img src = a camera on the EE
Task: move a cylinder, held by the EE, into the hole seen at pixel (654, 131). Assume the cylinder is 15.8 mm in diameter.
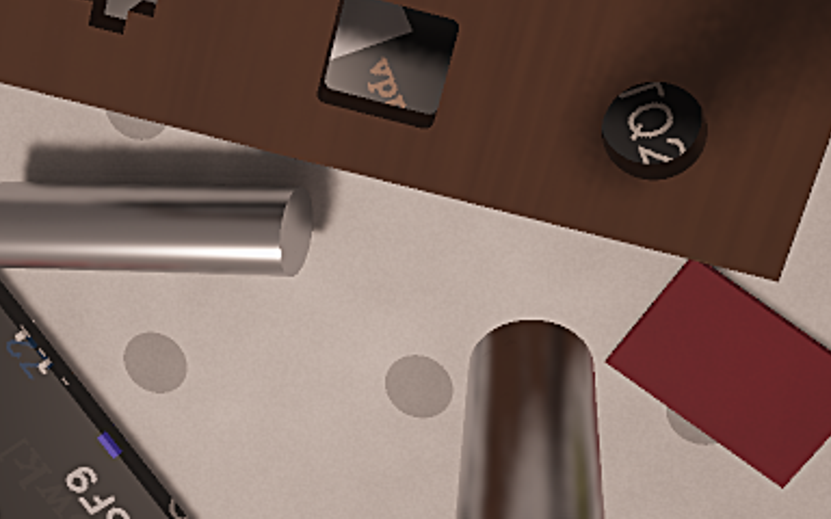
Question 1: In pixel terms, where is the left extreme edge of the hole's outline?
(601, 135)
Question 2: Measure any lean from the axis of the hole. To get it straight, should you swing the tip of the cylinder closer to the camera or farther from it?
farther
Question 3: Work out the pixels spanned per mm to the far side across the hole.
6.0
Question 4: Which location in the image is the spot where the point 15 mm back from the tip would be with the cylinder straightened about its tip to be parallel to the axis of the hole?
(528, 467)
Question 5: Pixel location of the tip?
(531, 369)
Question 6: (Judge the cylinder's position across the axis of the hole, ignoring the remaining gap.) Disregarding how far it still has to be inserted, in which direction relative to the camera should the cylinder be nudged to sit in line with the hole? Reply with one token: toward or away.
toward
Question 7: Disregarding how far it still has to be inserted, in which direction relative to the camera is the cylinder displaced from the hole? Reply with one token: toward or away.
away
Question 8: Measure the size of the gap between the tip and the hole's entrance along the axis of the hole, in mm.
31 mm
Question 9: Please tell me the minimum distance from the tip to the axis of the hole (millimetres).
25 mm
